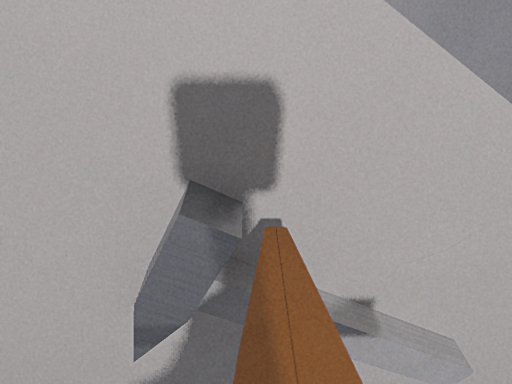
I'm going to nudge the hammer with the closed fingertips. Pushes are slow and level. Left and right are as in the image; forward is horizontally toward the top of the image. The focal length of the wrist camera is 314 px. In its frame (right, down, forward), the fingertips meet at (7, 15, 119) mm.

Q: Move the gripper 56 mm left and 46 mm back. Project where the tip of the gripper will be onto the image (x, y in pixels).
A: (149, 313)

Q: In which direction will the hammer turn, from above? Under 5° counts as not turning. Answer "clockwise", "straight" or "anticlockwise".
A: clockwise
